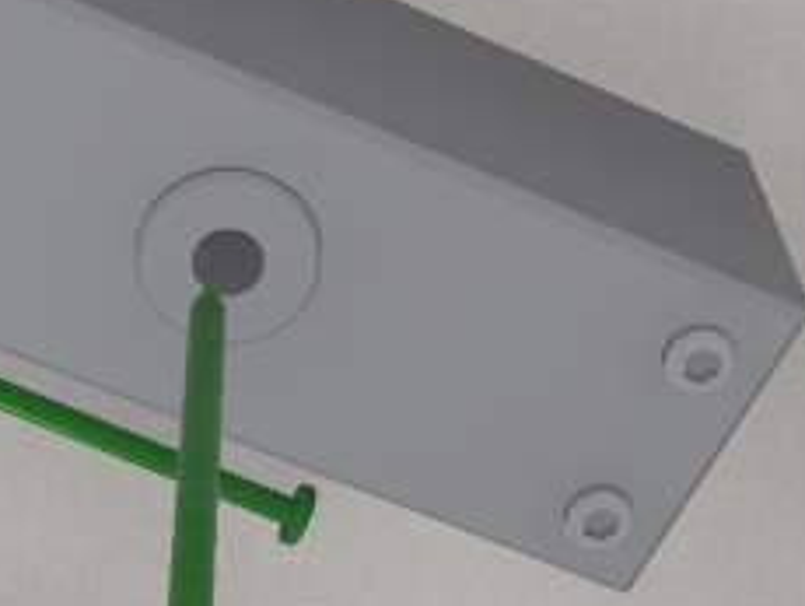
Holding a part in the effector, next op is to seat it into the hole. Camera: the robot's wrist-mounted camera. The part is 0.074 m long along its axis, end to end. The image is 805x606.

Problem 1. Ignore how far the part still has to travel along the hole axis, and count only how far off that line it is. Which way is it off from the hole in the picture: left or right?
Left

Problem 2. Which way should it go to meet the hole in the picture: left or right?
Right

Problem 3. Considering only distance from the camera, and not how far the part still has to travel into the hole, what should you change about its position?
Move it closer to the camera

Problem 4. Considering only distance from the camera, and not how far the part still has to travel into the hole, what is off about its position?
It is too far from the camera

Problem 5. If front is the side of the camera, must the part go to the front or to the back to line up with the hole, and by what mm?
To the front, 2 mm.
